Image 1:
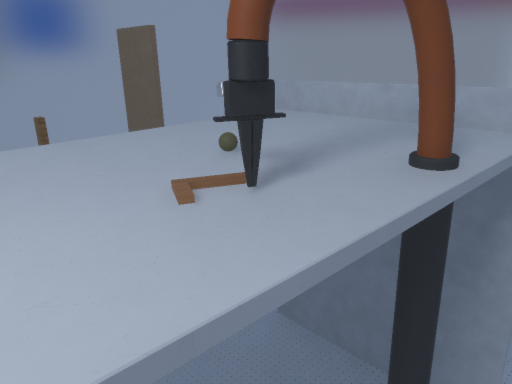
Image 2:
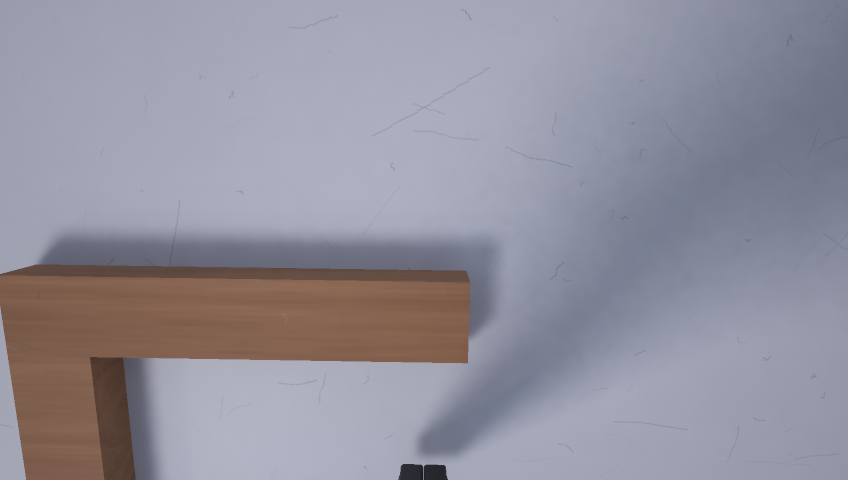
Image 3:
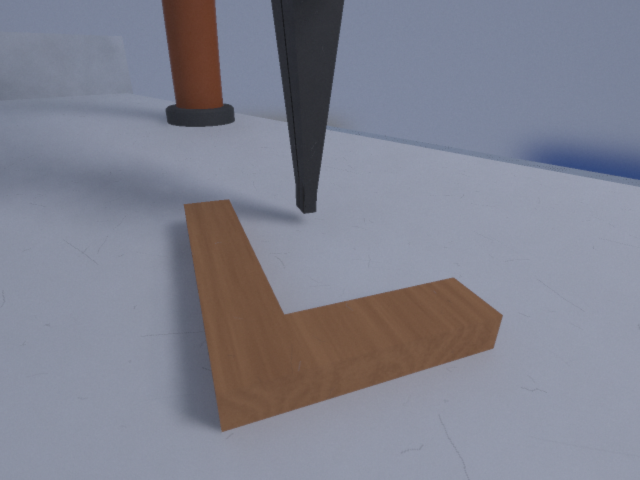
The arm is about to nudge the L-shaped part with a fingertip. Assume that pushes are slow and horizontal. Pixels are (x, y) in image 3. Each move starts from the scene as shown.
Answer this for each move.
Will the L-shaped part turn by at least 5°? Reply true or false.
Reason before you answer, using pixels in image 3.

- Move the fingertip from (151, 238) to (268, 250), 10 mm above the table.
Center of mass: (273, 289)
Looking along the push, its line passes 25 mm left of the center of mass.
Pushing on the left turns it clockwise.
Answer: true

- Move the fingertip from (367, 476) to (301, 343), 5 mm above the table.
Center of mass: (273, 289)
Looking along the push, its line passes 1 mm right of the center of mass.
That leaves almost no lever to turn it.
Answer: false

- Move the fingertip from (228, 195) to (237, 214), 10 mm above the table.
Center of mass: (273, 289)
Looking along the push, its line passes 1 mm right of the center of mass.
That leaves almost no lever to turn it.
Answer: false

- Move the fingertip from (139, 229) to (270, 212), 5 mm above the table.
Center of mass: (273, 289)
Looking along the push, its line passes 80 mm left of the center of mass.
Pushing on the left turns it clockwise.
Answer: true

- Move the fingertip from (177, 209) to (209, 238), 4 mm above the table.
Center of mass: (273, 289)
Looking along the push, its line passes 1 mm right of the center of mass.
That leaves almost no lever to turn it.
Answer: false

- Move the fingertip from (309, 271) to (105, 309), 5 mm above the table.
Center of mass: (273, 289)
Looking along the push, its line passes 11 mm right of the center of mass.
Pushing on the right turns it counterclockwise.
Answer: true

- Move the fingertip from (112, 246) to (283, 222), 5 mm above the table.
Center of mass: (273, 289)
Looking along the push, its line passes 63 mm left of the center of mass.
Pushing on the left turns it clockwise.
Answer: true

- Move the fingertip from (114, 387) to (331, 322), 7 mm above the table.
Center of mass: (273, 289)
Looking along the push, its line passes 27 mm right of the center of mass.
Pushing on the right turns it counterclockwise.
Answer: true
